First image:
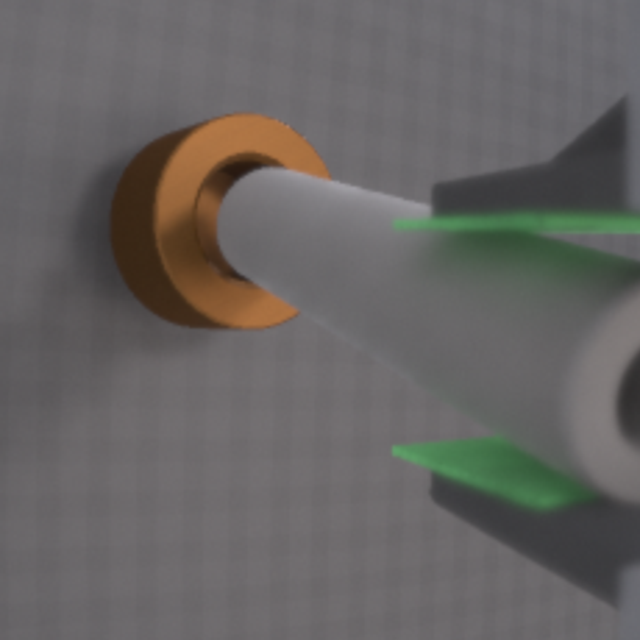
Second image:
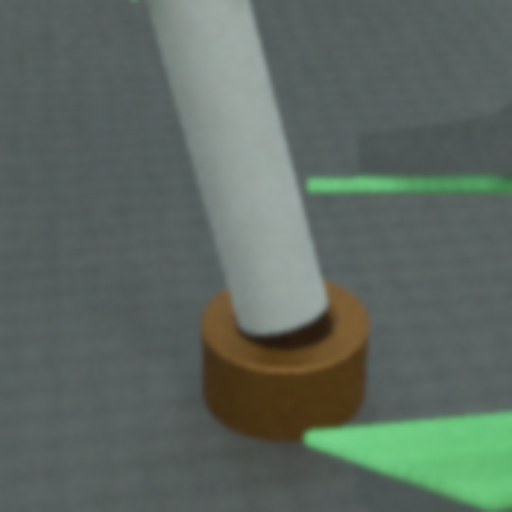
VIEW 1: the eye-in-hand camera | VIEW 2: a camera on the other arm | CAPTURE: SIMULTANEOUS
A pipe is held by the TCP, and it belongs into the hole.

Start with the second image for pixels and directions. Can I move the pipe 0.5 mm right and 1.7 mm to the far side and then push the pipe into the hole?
No. Swing the pipe's rear end 15 degrees right and 11 degrees to the near side, pivoting on its leading end. Then make that move, and push it straight in.
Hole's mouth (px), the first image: x=253, y=220
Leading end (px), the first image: x=272, y=225
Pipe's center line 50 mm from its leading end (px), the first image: x=418, y=288
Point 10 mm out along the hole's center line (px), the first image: x=290, y=215
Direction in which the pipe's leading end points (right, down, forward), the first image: [-0.47, -0.15, 0.87]
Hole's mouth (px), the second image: x=285, y=319
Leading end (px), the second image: x=283, y=312
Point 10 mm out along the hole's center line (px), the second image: x=286, y=275
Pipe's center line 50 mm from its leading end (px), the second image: x=213, y=58
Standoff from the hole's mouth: 2.8 mm
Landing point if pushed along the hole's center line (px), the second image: x=282, y=324
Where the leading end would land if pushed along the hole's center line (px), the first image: x=262, y=226
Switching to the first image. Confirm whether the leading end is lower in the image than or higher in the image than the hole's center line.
Lower
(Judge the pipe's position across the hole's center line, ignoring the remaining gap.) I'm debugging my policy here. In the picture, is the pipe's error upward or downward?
Downward
